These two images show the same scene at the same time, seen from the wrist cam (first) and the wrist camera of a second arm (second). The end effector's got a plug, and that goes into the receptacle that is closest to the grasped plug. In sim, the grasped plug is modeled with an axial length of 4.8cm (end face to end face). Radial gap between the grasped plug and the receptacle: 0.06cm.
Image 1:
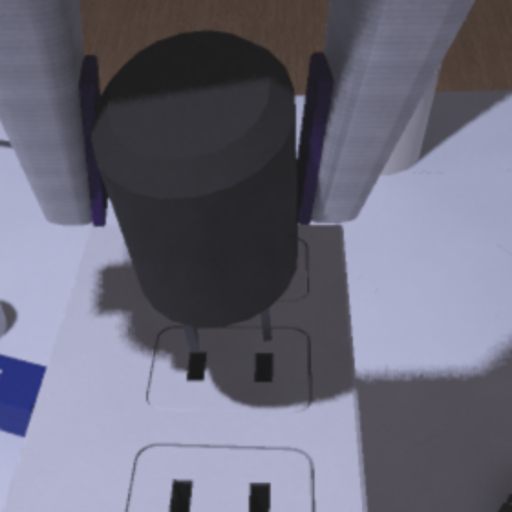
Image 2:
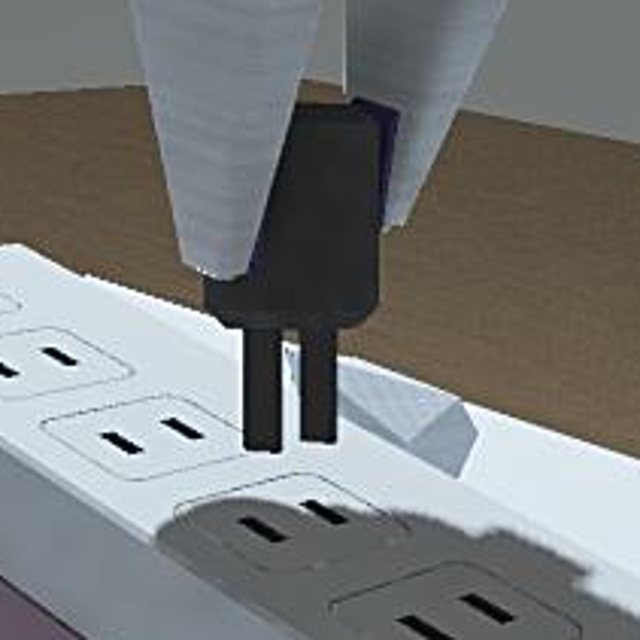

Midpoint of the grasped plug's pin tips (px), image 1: (229,331)
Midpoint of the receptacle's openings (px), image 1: (230,366)
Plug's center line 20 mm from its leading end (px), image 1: (216,256)
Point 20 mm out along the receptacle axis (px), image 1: (230,275)
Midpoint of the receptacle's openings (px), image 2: (293,520)
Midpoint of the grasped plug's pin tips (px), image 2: (291,447)
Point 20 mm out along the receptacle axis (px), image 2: (316,394)
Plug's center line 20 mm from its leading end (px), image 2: (290,308)
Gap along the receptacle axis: 10.6 mm
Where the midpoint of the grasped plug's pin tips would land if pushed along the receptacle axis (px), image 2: (280,512)
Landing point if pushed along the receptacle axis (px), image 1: (229,376)
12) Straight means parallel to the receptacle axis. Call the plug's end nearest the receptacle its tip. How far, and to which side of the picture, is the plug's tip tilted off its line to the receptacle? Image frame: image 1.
6° to the right
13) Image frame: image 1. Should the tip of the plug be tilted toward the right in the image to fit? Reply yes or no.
no
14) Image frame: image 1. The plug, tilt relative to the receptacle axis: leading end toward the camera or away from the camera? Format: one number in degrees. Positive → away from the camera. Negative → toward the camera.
18
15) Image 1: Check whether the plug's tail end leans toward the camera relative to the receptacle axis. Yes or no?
Yes
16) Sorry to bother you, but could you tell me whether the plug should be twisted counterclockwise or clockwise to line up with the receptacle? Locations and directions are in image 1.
Clockwise
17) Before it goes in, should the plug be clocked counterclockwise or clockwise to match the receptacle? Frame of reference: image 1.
clockwise
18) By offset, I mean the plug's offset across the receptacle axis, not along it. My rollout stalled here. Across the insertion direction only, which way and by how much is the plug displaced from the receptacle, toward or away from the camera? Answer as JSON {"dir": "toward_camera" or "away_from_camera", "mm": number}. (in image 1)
{"dir": "toward_camera", "mm": 2.8}
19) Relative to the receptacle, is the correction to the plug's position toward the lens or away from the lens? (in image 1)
Away from the lens
